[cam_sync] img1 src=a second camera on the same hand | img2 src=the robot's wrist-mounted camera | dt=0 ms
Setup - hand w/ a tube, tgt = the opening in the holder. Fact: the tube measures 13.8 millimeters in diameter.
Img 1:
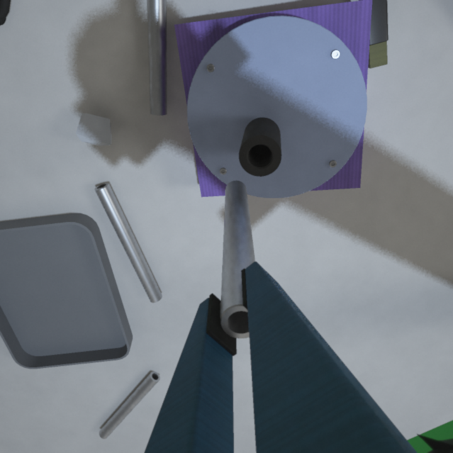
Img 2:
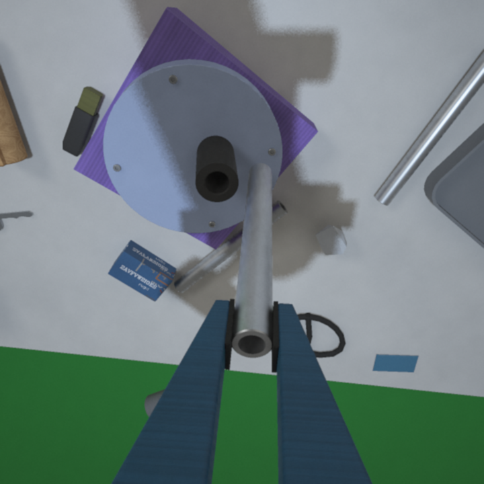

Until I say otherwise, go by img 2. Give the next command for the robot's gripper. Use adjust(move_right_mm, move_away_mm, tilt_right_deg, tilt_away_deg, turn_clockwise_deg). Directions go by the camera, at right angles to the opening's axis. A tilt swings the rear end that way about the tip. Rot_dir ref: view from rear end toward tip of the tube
adjust(-26.7, 2.7, 8, 1, 0)
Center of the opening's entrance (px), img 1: [260, 156]
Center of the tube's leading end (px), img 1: [236, 190]
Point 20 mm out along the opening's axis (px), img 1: [258, 167]
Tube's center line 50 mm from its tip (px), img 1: [237, 221]
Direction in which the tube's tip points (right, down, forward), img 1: [0.01, -0.41, 0.91]
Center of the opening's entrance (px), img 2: [217, 183]
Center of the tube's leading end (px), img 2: [260, 173]
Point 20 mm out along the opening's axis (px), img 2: [217, 198]
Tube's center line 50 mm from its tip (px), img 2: [258, 216]
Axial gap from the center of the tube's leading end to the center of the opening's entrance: 2.1 mm
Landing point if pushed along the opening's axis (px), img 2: [259, 172]
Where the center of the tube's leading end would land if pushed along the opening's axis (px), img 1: [236, 189]

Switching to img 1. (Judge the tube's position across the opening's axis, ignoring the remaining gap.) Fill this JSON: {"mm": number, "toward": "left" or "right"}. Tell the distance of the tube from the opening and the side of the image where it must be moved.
{"mm": 11.4, "toward": "right"}

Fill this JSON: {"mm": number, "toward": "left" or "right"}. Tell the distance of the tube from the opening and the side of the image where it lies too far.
{"mm": 11.4, "toward": "left"}

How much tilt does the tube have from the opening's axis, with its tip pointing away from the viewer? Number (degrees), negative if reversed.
6

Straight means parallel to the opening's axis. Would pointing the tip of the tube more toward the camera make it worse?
No

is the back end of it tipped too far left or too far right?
right

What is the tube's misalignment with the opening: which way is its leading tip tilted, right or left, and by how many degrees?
Left, 5 degrees
